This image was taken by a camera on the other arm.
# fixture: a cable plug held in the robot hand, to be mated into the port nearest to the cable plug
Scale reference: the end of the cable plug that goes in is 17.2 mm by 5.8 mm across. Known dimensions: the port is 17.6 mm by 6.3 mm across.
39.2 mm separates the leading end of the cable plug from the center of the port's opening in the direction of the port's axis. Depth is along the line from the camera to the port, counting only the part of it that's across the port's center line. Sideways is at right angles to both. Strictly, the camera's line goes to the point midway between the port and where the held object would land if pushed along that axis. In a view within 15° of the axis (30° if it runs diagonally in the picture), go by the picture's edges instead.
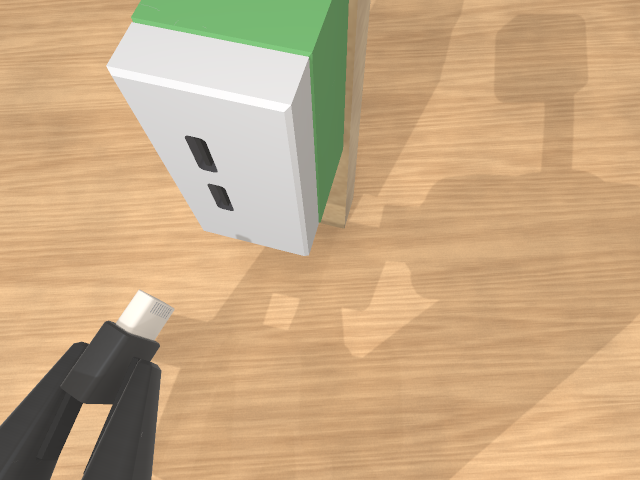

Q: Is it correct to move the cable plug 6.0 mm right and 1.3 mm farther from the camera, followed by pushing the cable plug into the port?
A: Not yet. Tilt the cable plug's back end 11 deg right and 11 deg closer to the camera, pivoting on its tip. Twist it 3 deg clockwise, as seen from its back end. Then make that move, and guide it straight in.

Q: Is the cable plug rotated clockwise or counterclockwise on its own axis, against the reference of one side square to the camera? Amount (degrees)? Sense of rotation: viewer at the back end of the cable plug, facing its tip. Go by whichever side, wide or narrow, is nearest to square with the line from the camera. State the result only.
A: 28 deg counterclockwise
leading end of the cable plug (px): (157, 299)
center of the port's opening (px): (221, 198)
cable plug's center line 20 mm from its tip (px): (118, 358)
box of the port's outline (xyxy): [206, 182, 234, 211]
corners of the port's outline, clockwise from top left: (206, 182), (224, 187), (234, 211), (218, 207)
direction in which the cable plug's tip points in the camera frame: [0.50, -0.83, 0.24]
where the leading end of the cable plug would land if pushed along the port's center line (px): (204, 189)
